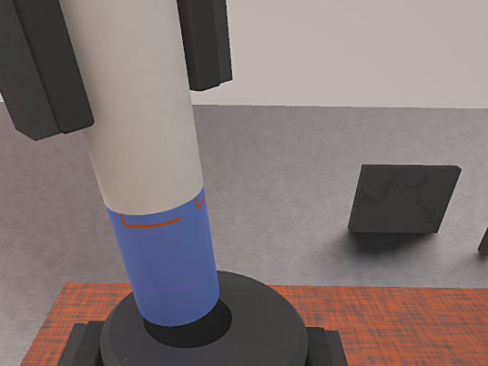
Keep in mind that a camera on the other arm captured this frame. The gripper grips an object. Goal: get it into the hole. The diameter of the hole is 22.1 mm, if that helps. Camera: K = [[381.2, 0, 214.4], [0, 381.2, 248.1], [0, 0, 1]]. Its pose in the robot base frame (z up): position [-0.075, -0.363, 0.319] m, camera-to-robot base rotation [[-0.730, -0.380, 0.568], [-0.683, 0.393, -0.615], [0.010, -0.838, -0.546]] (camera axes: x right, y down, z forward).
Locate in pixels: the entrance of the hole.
(188, 316)
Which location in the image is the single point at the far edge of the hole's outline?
(187, 291)
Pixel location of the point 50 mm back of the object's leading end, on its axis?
(131, 91)
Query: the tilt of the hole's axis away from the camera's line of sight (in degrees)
51°
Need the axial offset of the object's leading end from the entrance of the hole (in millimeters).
3.1 mm
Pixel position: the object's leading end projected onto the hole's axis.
(187, 306)
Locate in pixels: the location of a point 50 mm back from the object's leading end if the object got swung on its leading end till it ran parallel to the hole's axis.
(172, 84)
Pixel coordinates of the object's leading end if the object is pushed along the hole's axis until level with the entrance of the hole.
(179, 306)
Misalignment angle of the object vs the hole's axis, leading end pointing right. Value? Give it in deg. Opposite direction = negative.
8
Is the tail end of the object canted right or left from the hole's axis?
left
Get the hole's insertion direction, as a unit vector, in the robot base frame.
[-0.04, 0.06, -1.00]
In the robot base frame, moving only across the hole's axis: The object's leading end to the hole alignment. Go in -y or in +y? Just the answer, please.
+y
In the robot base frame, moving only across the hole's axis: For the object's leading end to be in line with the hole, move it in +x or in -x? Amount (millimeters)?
-x, 4.7 mm
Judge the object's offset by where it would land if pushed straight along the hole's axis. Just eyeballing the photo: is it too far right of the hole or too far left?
It's too far left.
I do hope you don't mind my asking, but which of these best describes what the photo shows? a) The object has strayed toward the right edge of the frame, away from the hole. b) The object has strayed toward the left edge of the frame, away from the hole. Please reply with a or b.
b
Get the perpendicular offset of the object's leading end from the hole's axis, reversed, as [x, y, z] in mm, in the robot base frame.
[-4.7, 1.2, 0.3]
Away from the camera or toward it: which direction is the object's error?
Away from the camera.
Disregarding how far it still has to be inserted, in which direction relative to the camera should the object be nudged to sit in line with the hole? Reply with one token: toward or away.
toward
